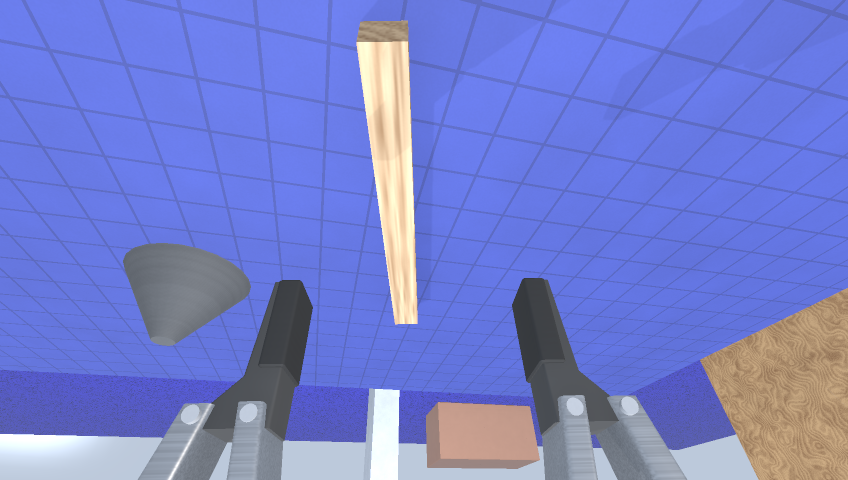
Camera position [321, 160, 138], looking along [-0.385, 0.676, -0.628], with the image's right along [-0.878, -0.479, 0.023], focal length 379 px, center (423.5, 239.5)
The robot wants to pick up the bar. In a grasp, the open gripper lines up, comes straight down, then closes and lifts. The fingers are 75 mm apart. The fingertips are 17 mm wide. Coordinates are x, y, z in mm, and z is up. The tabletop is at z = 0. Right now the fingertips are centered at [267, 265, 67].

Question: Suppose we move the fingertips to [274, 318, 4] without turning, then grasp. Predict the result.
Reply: It's held firmly, and lifts cleanly.

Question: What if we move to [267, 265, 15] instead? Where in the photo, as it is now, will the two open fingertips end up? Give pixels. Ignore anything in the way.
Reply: [327, 192] and [496, 192]

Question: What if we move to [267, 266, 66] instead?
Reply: [307, 293] and [513, 291]

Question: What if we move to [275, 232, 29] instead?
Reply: [328, 153] and [539, 153]
